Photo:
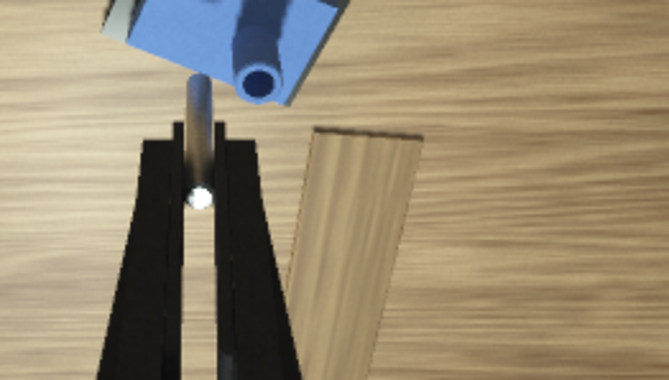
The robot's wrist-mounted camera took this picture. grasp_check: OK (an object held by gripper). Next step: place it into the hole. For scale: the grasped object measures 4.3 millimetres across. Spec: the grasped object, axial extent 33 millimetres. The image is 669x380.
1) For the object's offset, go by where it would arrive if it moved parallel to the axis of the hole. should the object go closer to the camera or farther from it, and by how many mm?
farther from the camera, 1.0 mm
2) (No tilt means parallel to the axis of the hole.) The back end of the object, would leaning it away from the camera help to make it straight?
Yes
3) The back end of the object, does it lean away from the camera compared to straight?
No
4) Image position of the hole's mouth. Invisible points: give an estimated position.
(258, 84)
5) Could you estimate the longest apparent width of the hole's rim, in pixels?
32 px
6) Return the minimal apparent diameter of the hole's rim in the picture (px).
27 px
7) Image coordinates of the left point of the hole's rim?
(242, 85)
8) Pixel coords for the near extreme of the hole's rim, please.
(258, 70)
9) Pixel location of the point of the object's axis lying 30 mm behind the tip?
(199, 185)
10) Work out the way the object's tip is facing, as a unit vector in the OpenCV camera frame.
[0.00, -0.40, 0.92]
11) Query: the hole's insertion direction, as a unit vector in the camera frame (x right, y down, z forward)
[0.00, -0.44, 0.90]
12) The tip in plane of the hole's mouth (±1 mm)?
yes
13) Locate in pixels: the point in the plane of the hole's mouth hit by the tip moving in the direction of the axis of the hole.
(199, 82)
